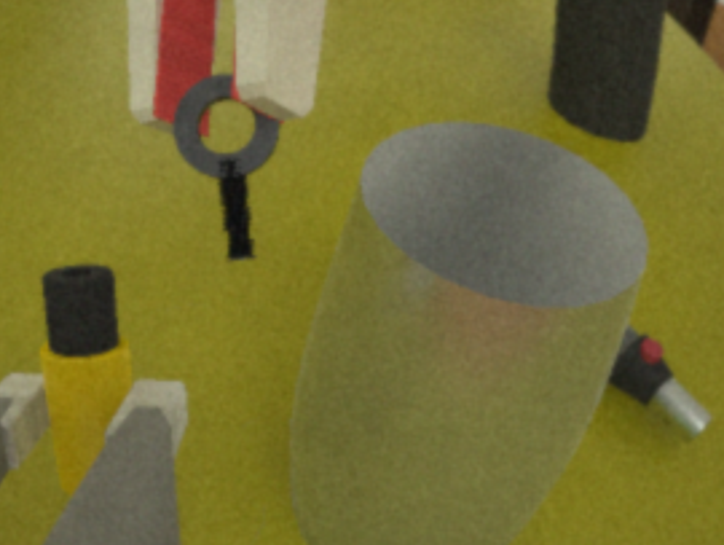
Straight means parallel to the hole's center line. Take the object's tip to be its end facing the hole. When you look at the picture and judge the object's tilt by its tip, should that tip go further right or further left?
The tip should go further left.
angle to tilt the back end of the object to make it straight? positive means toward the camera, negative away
+12°
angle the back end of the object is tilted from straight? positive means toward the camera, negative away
-12°
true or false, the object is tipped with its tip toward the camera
true
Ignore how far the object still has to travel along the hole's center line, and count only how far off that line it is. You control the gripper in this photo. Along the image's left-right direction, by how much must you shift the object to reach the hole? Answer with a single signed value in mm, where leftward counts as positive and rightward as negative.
+25.4 mm
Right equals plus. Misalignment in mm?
25.4 mm
